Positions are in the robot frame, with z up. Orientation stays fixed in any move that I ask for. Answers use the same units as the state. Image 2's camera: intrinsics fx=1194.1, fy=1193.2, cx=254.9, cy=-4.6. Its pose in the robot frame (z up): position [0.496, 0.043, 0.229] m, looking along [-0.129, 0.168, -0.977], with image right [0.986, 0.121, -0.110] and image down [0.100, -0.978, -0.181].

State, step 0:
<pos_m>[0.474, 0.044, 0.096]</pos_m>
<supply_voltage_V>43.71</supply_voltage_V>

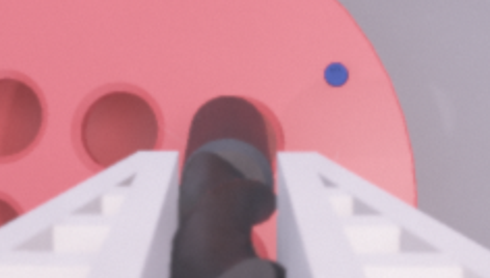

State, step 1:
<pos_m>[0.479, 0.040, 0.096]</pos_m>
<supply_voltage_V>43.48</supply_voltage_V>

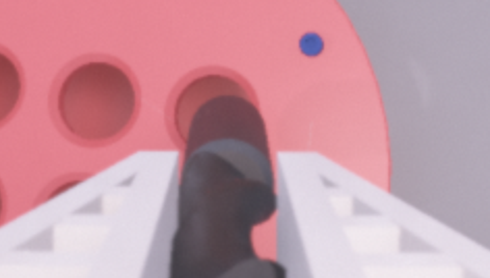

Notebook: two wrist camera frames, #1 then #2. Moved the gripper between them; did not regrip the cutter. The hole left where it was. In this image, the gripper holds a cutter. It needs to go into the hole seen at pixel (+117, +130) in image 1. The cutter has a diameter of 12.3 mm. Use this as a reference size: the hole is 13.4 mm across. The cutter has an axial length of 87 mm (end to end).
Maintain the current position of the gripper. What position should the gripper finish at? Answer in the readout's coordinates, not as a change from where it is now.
[0.479, 0.040, 0.096]
